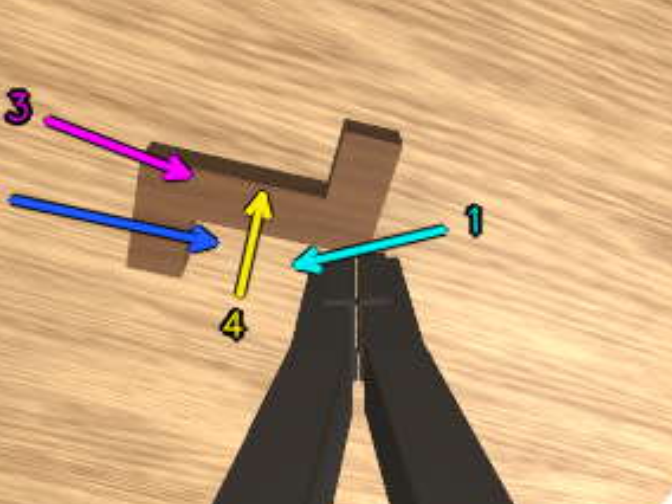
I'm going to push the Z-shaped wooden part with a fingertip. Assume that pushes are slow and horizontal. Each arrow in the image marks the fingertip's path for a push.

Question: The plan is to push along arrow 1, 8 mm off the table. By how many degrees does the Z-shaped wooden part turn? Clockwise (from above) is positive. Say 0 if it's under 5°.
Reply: 21
